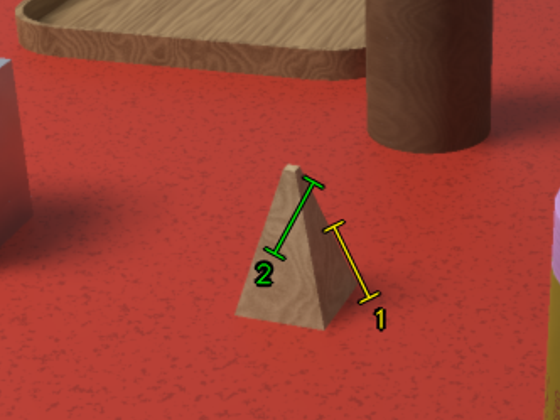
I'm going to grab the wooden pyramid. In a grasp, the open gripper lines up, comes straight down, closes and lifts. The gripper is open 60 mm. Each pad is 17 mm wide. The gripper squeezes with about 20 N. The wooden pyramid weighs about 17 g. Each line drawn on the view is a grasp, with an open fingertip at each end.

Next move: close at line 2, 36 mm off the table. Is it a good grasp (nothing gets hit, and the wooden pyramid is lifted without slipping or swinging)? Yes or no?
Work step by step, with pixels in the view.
Open fingertips: [274, 253] and [313, 182]
Way in: clear.
The fingers overlap it by 20 mm from their tips.
Width at the pads: 17 mm
Once gripped, the pads press on it about 15° from head-on.
Weight: about 17 g
Center of mass: [295, 263], 0 mm horizontally from the middle of where it's gripped
The pads can hold that.
Answer: Yes
